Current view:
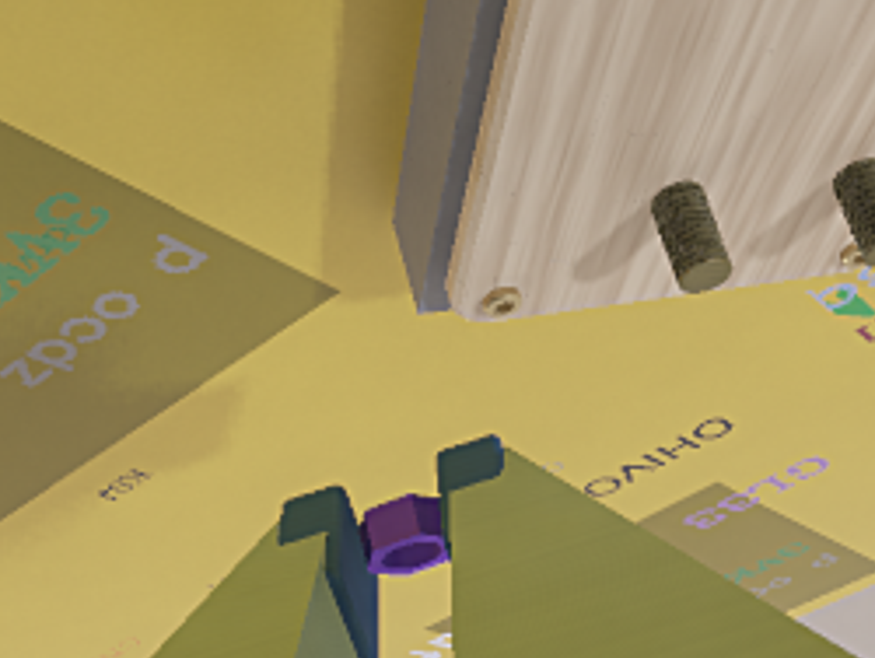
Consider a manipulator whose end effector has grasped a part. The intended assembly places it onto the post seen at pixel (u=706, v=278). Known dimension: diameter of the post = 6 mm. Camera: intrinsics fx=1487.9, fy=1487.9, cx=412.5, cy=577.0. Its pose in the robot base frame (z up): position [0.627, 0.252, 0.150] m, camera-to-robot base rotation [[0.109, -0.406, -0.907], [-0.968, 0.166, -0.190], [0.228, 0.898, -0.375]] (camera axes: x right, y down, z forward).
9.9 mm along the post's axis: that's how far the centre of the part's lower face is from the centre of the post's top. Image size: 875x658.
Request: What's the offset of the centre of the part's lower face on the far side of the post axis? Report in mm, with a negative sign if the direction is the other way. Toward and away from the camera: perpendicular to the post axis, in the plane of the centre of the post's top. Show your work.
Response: Leading end at (402, 514), post at (706, 278)
Gap along the axis ≈ 9.9 mm
Pushed straight on, it lands at (382, 437)
Its miss has a component of 52.1 px farther from the camera
Scale that way ≈ 4.47 px/mm
Offset = 52.1 / 4.47 = 11.7 mm
Answer: +11.7
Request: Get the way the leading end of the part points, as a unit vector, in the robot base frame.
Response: [0.01, -0.01, -1.00]
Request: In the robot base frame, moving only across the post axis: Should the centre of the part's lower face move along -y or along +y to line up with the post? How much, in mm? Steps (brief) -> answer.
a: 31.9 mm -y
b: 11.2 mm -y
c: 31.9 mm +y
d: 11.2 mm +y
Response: Move right ≈ 38.0 mm, along [0.33, -0.94, 0.00]
Move farther from the camera ≈ -11.6 mm, along [-0.94, -0.33, 0.00]
y: 38.0 × -0.94 + -11.6 × -0.33 = -31.9 mm
Answer: a
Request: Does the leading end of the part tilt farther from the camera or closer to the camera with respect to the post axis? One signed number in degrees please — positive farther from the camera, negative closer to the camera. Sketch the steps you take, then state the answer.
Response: If it were straight, the part would be seen about 66° from end-on
It's seen about 66° from end-on
Its tail end leans 66 - 66 = 0°
Answer: 0
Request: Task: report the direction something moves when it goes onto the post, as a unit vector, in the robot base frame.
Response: [0.00, 0.00, -1.00]
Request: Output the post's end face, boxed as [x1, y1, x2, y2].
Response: [678, 261, 733, 294]
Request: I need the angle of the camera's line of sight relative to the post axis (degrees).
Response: 61
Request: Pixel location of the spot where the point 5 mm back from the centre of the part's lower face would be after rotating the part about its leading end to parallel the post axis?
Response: (413, 554)
